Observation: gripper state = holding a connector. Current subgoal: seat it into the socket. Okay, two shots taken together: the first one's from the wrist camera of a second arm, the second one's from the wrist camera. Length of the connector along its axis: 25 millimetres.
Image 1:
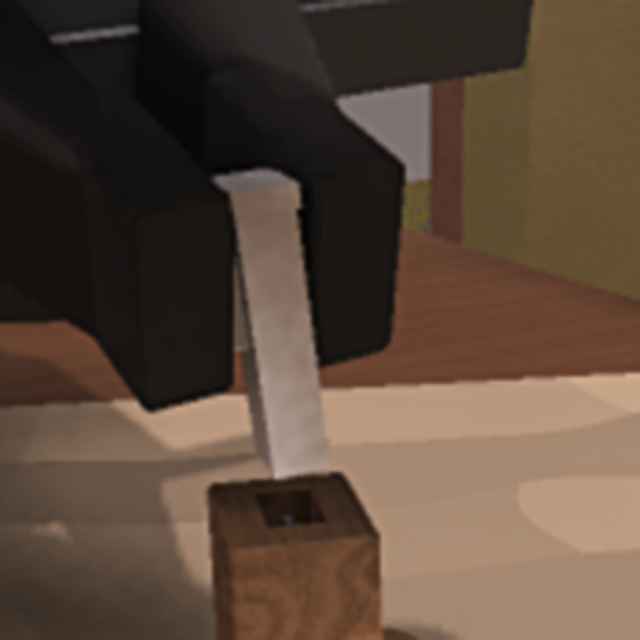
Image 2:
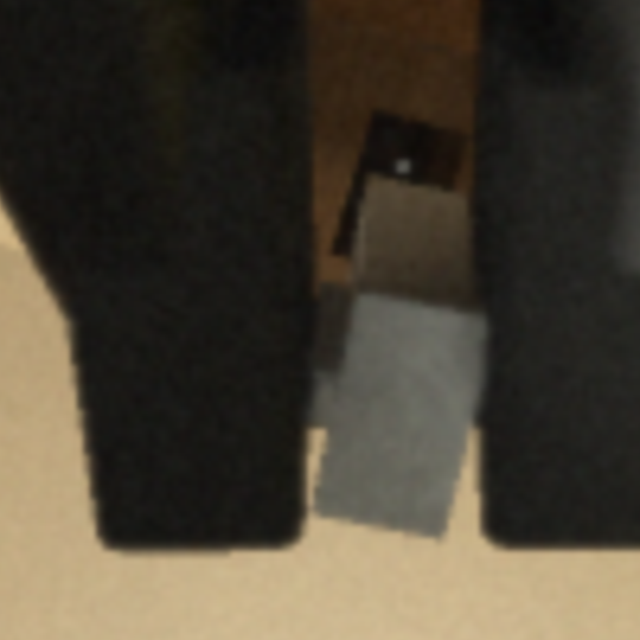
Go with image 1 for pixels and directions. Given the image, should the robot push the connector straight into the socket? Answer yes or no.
No. Swing the connector's rear end 6 degrees to the right, pivoting on its tip. Roll it 5 degrees clockwise, as seen from its rear end. Shift the connector 2.0 mm away from the viewer. Then guide it straight in.
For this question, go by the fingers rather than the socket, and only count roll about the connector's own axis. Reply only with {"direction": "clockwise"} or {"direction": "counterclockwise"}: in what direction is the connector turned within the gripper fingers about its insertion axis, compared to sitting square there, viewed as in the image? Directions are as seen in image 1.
{"direction": "clockwise"}
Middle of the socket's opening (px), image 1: (289, 507)
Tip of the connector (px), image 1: (292, 461)
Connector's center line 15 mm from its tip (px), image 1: (268, 298)
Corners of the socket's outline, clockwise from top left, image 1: (254, 494), (310, 488), (326, 522), (266, 528)
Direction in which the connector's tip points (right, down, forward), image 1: [0.10, 0.91, 0.40]
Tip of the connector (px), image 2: (400, 257)
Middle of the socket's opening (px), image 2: (399, 194)
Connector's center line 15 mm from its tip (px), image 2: (401, 343)
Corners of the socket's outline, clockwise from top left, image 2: (373, 108), (471, 135), (424, 278), (328, 254)
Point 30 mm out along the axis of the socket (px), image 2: (472, 387)
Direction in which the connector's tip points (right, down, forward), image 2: [-0.06, -0.47, 0.88]
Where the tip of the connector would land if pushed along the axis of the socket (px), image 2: (390, 229)
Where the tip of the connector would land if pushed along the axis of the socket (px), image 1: (294, 515)
